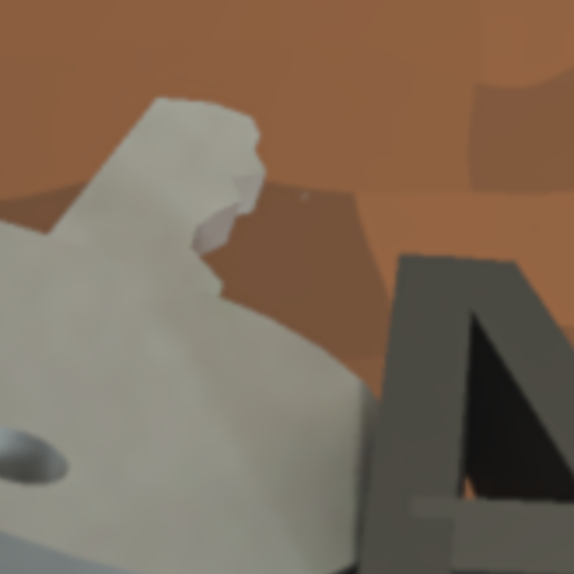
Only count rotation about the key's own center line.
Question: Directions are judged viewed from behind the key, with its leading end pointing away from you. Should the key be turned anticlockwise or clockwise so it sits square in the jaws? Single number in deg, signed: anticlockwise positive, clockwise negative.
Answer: 18
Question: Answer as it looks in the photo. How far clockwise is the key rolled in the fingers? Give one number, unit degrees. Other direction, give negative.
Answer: 18
